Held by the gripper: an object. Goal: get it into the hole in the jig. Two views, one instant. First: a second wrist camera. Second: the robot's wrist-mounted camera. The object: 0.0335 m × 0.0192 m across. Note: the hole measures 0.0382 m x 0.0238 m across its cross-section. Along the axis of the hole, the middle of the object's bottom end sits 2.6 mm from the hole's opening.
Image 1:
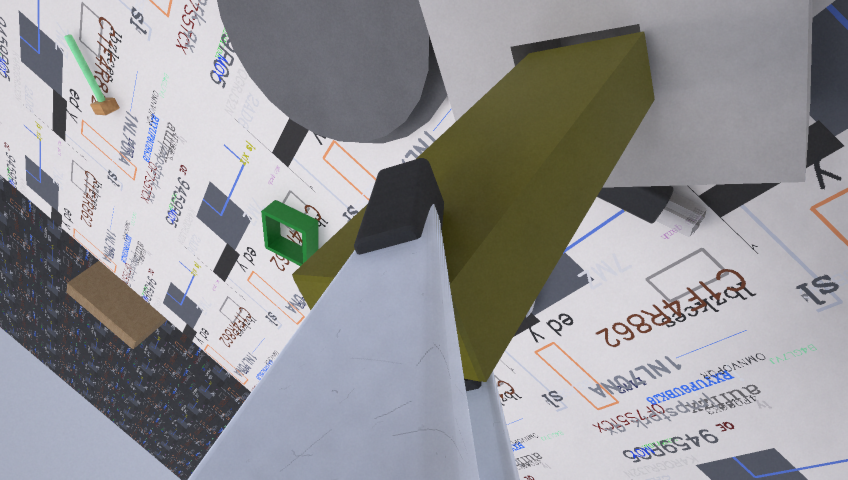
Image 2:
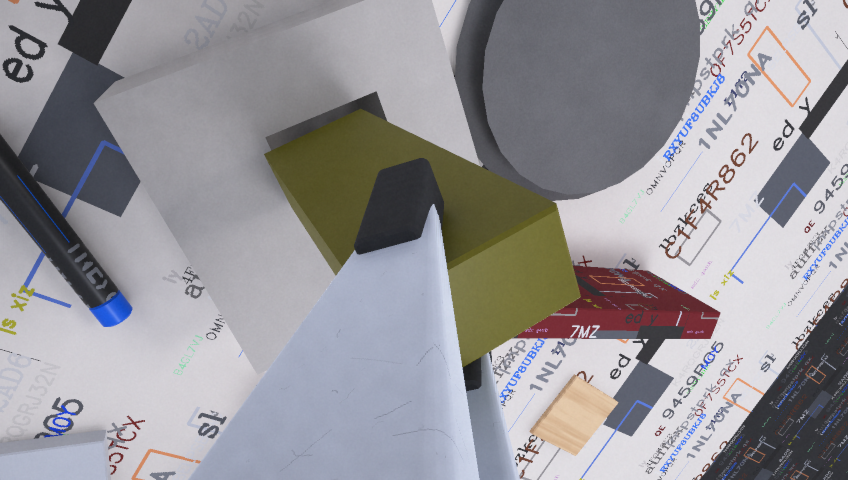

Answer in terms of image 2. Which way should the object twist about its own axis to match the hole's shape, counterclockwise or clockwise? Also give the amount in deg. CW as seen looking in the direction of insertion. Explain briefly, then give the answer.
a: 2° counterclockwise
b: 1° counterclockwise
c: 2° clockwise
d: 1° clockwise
Across its tip, its midline runs from (279, 179) to (369, 136)
Matched to the hole, that would run from (278, 178) to (370, 137)
So it's rolled about 2° counterclockwise
Answer: c

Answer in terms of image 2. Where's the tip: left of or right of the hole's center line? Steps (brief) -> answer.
Tip at (325, 157), hole at (336, 148)
Gap along the axis ≈ 2.6 mm
Pushed straight in, it lands at (323, 155)
Its miss has a component of 12.9 px left
Scale that way ≈ 3.06 px/mm
Offset = 12.9 / 3.06 = 4.2 mm
Answer: left

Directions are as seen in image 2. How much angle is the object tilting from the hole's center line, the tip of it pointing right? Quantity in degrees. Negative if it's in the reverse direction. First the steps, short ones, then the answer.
Tip at (325, 157)
50 mm back along its center line: (372, 200)
If it were straight, that would be at (366, 203)
The difference has a component of 6.9 px right
At about 3.95 px/mm, that's 6.9 / 3.95 = 1.7 mm
Its back end leans asin(1.7 / 50) = 2° that way, so its tip points left
Answer: -2

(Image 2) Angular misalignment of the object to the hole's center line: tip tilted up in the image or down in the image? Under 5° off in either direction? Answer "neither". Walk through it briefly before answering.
Tip at (325, 157)
50 mm back along its center line: (372, 200)
If it were straight, that would be at (366, 203)
The difference has a component of 2.1 px up in the image
At about 3.87 px/mm, that's 2.1 / 3.87 = 0.5 mm
Its back end leans asin(0.5 / 50) = 1° that way, so its tip points down in the image
Answer: neither

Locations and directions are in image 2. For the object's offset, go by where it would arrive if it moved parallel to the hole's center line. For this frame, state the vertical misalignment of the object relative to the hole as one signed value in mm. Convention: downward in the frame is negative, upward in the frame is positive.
-2.2 mm
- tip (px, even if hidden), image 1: (590, 74)
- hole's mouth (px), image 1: (578, 75)
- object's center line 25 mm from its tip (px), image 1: (560, 111)
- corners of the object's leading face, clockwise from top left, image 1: (532, 54), (642, 33), (652, 96), (546, 109)
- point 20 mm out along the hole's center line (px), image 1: (556, 103)
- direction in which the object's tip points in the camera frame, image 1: [0.50, -0.58, 0.65]
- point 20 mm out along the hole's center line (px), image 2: (350, 162)
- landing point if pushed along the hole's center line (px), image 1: (593, 71)
